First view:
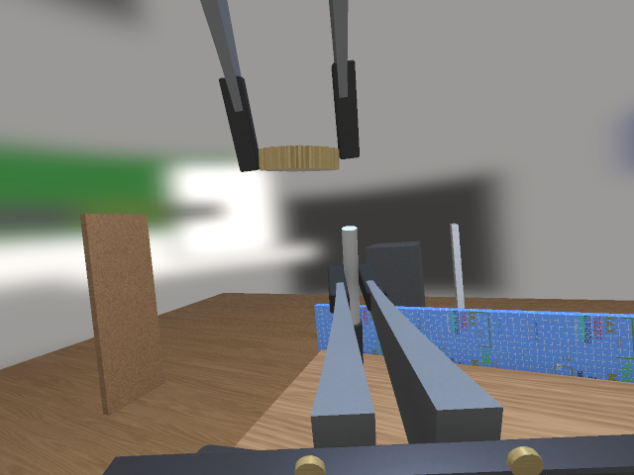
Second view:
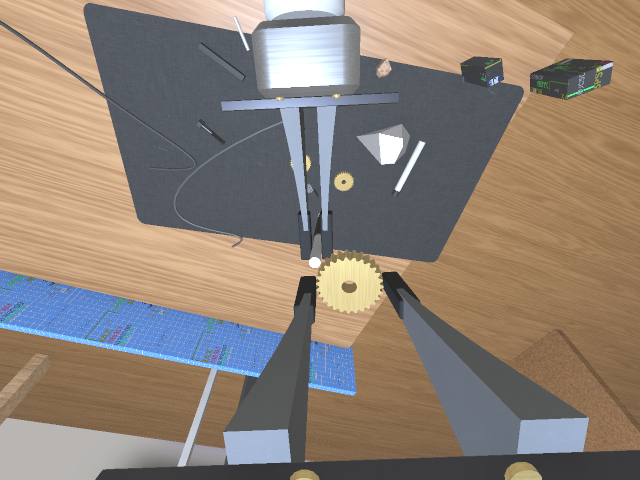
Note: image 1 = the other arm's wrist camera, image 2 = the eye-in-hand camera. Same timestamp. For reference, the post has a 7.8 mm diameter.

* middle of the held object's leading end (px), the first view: (299, 170)
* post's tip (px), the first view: (349, 228)
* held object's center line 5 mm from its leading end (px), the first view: (299, 158)
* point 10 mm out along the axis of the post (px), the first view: (348, 209)
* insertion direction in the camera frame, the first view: [0.08, 0.94, 0.34]
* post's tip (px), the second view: (314, 262)
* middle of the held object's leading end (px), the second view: (349, 277)
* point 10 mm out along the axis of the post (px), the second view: (313, 268)
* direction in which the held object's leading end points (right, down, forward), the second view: [0.11, -0.43, 0.89]
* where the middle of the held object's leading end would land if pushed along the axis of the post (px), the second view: (346, 258)
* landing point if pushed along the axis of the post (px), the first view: (306, 233)
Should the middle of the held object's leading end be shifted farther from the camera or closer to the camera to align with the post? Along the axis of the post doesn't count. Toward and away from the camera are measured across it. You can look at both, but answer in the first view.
farther
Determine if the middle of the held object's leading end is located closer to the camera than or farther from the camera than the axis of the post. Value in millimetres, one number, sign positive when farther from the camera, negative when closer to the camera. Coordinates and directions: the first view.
-2.7
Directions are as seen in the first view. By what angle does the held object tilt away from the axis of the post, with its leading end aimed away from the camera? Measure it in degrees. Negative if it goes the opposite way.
-9
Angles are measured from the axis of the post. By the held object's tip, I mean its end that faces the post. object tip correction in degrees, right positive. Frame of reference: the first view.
4
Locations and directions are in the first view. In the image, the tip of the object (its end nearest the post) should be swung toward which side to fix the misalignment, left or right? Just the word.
right
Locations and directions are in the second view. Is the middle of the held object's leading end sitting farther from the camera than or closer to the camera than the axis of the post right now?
closer
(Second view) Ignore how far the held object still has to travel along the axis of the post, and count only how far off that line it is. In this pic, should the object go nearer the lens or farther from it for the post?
Farther
